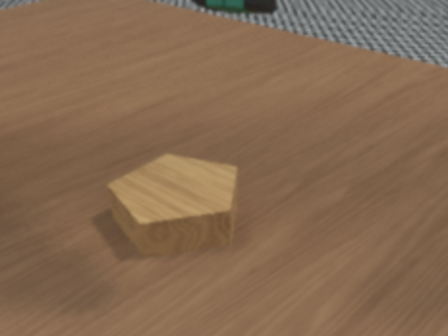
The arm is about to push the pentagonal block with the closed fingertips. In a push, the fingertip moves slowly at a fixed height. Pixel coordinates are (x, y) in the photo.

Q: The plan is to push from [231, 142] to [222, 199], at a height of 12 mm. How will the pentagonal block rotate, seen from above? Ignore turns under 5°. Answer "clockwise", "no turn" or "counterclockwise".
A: clockwise
